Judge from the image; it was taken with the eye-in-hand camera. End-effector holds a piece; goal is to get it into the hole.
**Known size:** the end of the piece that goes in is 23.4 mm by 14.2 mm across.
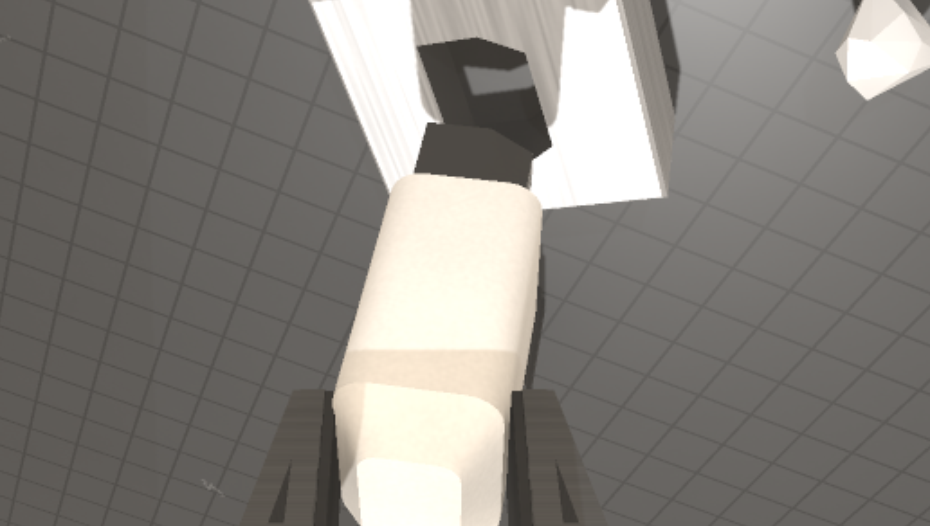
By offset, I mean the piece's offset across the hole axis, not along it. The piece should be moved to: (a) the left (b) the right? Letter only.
a
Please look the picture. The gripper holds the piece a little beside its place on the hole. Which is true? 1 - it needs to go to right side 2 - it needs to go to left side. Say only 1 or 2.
2
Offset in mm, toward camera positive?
-4 mm
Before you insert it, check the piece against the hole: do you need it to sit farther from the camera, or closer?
Closer
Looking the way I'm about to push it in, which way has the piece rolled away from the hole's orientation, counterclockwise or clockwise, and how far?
Clockwise, 16.3°.
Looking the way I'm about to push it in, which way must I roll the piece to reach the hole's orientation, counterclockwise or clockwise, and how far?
Counterclockwise, 16.3°.
